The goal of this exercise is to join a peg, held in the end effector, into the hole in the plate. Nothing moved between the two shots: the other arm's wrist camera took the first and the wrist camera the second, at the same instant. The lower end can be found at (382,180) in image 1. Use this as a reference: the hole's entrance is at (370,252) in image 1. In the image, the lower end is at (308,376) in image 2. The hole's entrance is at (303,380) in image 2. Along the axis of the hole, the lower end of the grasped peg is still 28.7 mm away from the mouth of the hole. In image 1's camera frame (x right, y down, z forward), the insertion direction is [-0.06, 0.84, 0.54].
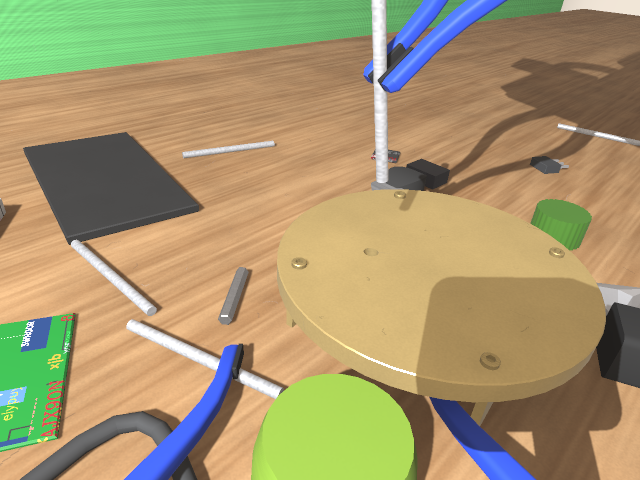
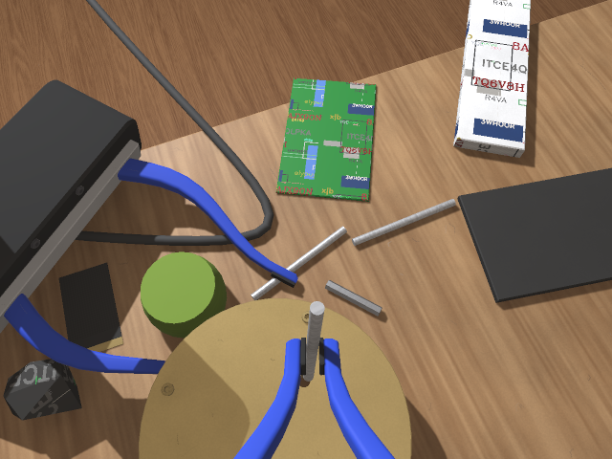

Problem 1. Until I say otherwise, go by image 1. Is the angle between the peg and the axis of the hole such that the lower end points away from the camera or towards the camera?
away

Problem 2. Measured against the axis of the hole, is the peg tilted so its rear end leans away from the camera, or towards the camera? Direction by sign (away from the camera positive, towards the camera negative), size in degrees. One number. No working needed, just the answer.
-3

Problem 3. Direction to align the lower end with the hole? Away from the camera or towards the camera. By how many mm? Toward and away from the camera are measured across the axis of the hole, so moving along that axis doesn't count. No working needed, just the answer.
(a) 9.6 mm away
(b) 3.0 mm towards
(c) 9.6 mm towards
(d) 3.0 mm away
b

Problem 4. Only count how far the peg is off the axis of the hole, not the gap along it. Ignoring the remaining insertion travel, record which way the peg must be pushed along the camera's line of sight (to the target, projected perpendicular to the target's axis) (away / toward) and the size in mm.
Toward, 3.0 mm

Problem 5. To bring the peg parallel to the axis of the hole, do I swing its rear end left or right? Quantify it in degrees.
8° right
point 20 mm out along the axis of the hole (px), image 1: (377,205)
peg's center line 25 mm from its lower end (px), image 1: (381,110)
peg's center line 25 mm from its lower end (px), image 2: (311,355)
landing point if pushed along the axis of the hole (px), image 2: (309,385)
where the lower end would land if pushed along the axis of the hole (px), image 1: (372,247)

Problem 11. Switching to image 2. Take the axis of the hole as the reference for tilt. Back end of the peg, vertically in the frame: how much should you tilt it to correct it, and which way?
8°, down

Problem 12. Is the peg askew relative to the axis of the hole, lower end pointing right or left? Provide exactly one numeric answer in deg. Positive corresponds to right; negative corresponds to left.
-3

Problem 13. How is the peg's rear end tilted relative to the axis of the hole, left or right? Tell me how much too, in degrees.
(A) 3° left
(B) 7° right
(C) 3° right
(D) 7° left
C
